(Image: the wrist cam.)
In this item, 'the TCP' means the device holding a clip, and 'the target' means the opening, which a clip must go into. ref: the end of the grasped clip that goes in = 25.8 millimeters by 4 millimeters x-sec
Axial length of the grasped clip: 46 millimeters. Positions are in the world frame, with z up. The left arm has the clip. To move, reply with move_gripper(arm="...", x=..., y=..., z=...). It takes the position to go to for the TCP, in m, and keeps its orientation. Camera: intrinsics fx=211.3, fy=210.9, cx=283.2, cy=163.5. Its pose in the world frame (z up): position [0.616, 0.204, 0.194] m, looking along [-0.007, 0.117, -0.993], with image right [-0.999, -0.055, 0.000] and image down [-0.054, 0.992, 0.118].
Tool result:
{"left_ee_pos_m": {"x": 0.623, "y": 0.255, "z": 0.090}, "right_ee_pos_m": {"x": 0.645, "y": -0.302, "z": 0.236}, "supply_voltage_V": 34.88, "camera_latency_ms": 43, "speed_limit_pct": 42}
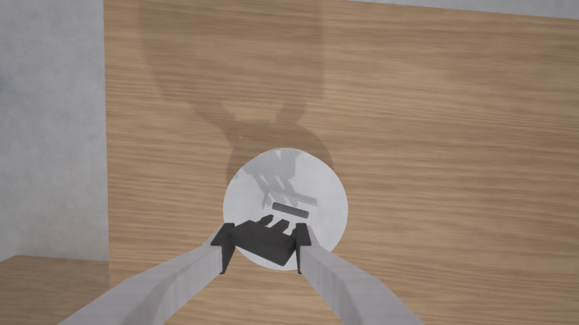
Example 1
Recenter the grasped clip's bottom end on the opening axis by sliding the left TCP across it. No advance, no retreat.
move_gripper(arm="left", x=0.619, y=0.252, z=0.090)
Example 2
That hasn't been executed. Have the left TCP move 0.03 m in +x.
move_gripper(arm="left", x=0.653, y=0.255, z=0.090)
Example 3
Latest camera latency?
43 ms
